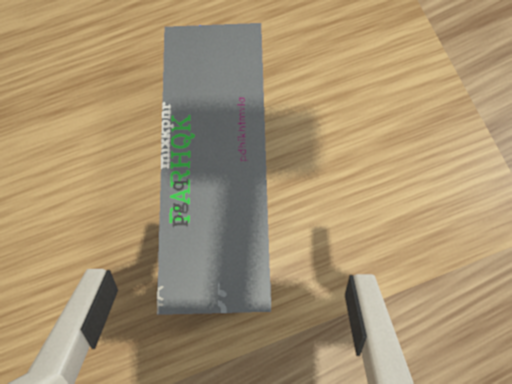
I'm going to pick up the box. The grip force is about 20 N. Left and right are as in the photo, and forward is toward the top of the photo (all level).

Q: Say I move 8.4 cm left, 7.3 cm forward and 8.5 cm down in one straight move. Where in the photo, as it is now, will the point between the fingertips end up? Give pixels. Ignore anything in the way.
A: (99, 141)

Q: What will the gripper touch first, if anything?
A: The box

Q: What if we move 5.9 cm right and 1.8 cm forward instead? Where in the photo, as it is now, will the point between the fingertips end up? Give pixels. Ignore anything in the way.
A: (428, 220)

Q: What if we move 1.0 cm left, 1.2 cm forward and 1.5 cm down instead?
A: (206, 243)

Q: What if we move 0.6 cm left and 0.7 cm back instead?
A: (208, 307)

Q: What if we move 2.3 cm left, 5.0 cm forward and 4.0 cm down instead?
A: (187, 158)

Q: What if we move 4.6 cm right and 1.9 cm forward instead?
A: (383, 216)

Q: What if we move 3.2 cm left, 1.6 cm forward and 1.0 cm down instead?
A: (137, 229)

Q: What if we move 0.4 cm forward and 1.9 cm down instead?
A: (235, 267)
